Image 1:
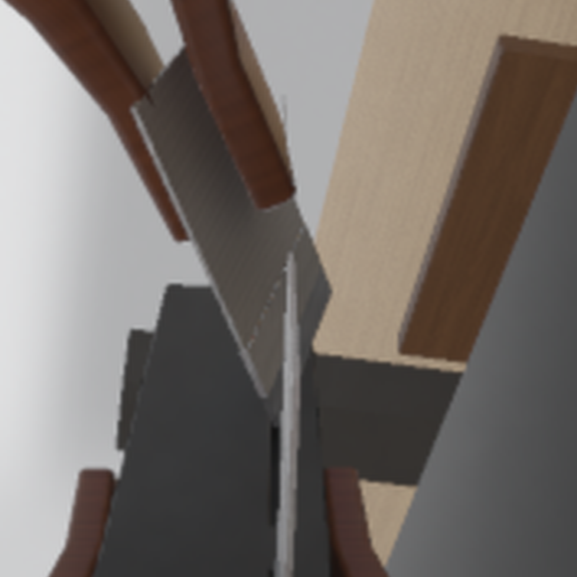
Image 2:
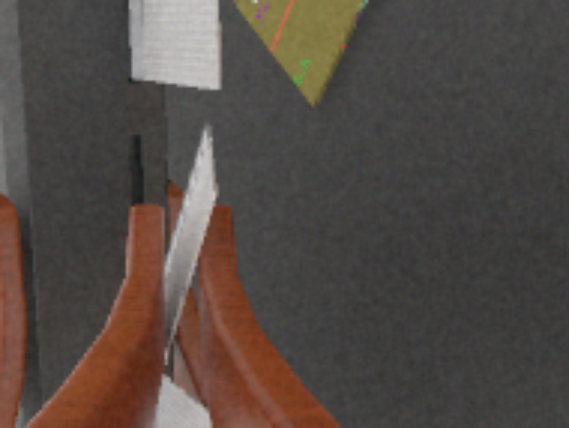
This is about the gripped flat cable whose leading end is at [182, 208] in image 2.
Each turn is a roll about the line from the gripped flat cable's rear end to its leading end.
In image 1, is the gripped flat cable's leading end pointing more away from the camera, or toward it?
away

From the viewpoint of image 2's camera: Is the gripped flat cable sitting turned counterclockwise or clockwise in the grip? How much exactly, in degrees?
16.0° clockwise
